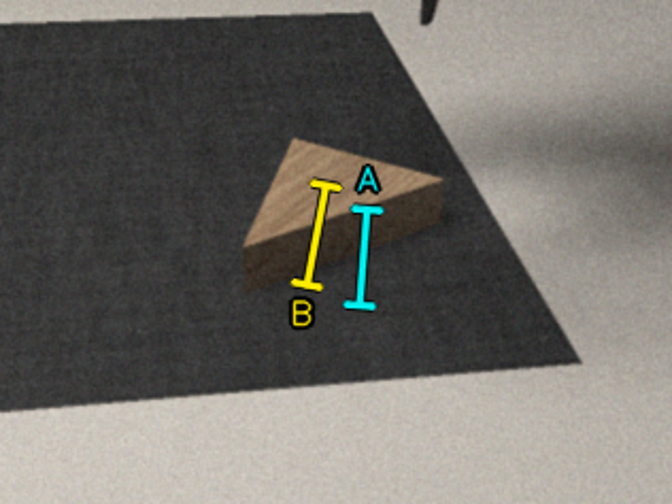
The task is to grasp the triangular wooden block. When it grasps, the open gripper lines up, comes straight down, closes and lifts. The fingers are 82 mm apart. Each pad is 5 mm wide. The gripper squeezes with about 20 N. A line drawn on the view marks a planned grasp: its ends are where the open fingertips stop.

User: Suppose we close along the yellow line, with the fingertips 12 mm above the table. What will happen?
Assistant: A finger hits the triangular wooden block on the way in.
